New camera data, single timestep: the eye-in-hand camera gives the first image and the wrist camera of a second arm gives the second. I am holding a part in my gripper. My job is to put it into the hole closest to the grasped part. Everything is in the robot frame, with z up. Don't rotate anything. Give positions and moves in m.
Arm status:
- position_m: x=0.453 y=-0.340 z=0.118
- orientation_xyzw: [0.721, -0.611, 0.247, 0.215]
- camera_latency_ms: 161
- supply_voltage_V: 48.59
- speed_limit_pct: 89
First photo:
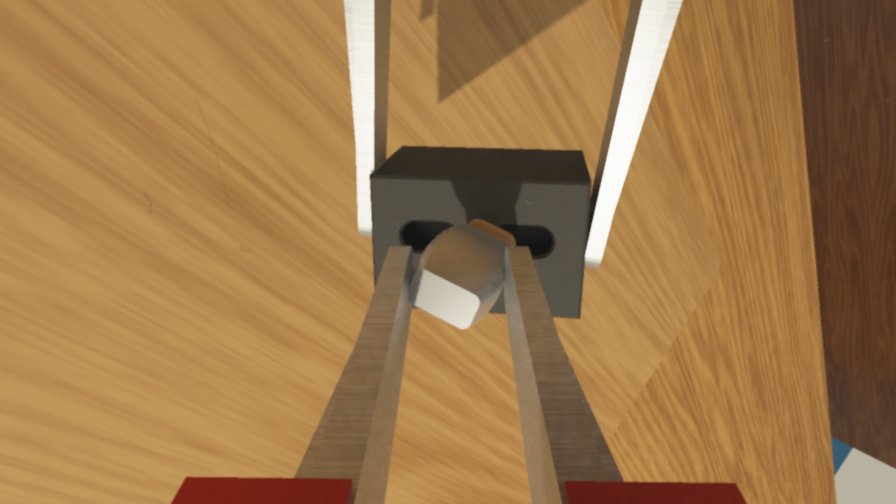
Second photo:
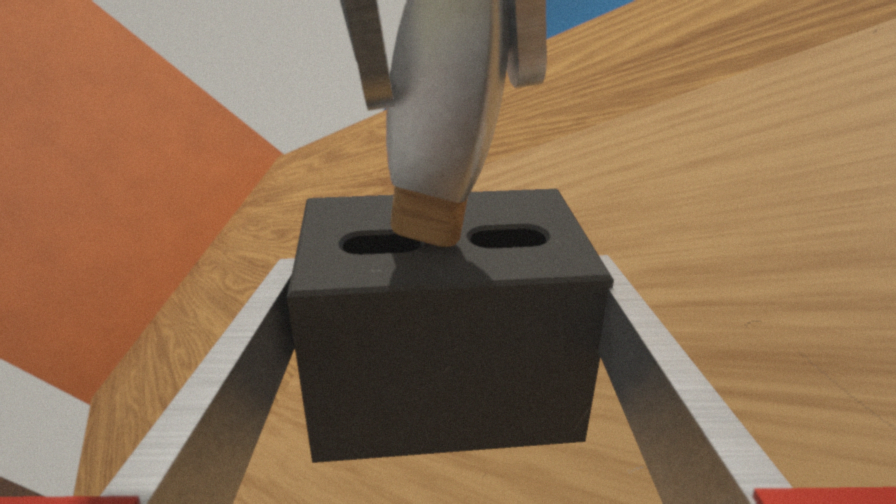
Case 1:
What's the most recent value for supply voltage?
48.59 V
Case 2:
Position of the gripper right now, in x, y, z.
x=0.453 y=-0.340 z=0.118
